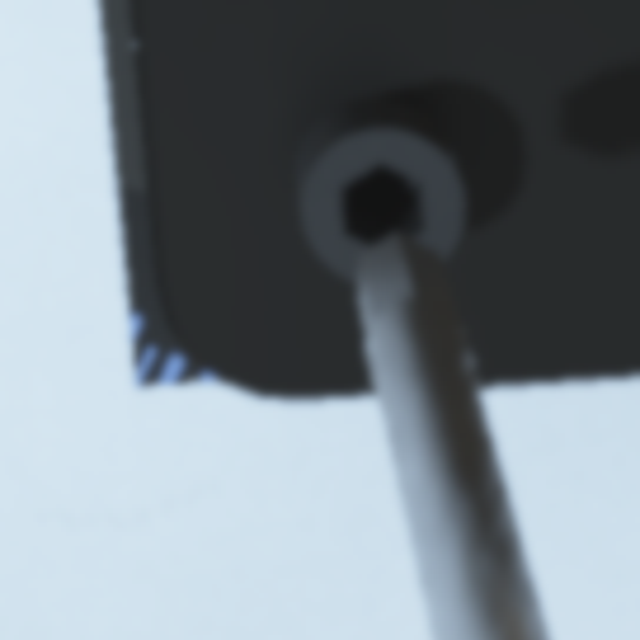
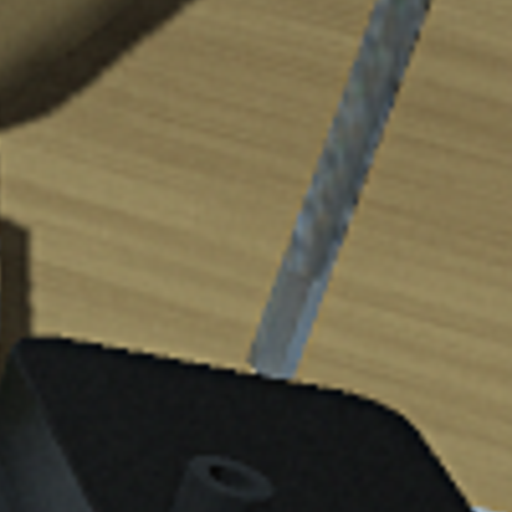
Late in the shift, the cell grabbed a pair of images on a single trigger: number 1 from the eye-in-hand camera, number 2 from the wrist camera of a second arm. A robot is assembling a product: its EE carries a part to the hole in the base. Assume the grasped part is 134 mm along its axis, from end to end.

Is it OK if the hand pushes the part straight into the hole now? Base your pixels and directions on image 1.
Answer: Yes. It's lined up and straight, so push it straight in.
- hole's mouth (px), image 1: [383, 208]
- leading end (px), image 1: [399, 275]
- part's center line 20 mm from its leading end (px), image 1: [436, 422]
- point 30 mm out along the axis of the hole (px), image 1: [436, 419]
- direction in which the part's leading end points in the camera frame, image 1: [-0.19, -0.46, 0.87]
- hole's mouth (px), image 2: [231, 477]
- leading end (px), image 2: [268, 371]
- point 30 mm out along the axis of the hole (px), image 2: [343, 169]
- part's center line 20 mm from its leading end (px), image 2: [344, 163]
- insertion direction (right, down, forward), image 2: [-0.33, 0.86, 0.40]
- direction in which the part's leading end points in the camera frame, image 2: [-0.33, 0.86, 0.40]
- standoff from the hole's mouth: 10.5 mm
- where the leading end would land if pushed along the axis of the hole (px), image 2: [230, 477]
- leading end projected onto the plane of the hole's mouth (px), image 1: [382, 207]
